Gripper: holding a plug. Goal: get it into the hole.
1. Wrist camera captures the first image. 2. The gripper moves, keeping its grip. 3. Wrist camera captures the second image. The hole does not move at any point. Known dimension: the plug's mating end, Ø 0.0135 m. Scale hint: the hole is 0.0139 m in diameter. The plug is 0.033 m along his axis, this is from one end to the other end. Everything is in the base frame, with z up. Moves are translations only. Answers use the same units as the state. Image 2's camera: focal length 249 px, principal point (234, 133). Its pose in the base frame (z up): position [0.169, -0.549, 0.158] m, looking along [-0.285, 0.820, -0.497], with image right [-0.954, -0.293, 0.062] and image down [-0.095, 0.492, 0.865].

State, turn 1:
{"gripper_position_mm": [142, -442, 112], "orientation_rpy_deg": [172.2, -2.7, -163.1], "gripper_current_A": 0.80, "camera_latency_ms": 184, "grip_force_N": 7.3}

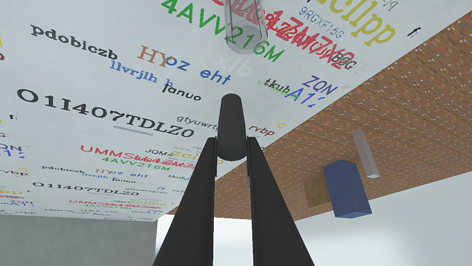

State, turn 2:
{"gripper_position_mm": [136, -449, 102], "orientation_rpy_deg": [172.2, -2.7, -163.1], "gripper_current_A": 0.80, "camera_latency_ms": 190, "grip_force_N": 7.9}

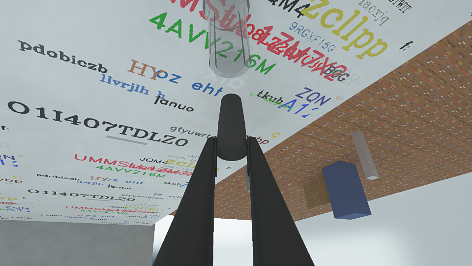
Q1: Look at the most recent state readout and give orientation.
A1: [172.2, -2.7, -163.1]
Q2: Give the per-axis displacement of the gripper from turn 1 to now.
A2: [-6, -7, -10]
